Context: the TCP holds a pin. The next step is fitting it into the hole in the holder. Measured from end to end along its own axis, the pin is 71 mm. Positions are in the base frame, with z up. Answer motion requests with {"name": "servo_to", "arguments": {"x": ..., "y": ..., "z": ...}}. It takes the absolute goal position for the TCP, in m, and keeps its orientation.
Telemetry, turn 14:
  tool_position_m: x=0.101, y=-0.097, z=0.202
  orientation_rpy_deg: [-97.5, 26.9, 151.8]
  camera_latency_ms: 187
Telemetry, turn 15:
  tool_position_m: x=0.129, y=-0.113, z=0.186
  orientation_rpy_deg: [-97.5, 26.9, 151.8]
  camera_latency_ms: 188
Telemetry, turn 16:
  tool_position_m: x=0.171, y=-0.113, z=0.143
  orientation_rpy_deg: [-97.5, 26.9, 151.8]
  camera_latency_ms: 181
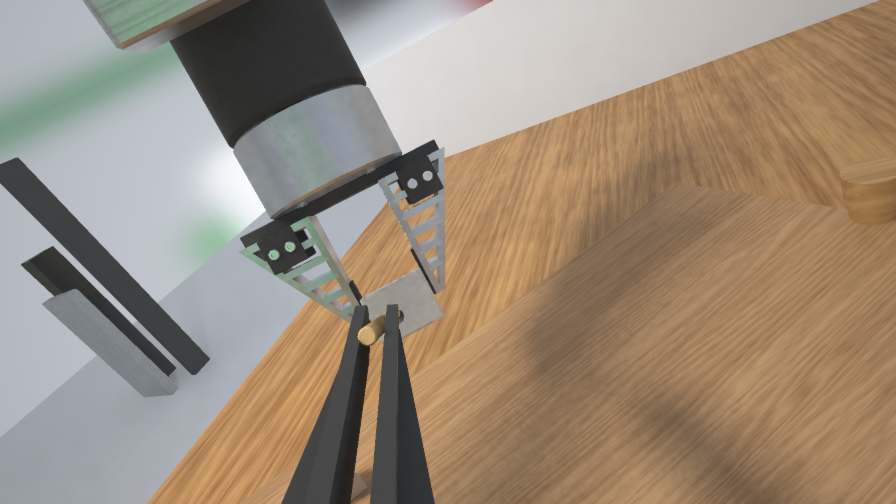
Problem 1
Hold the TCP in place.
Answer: {"name": "servo_to", "arguments": {"x": 0.171, "y": -0.113, "z": 0.143}}

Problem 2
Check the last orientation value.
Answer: [-97.5, 26.9, 151.8]

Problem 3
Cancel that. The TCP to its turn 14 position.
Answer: {"name": "servo_to", "arguments": {"x": 0.101, "y": -0.097, "z": 0.202}}
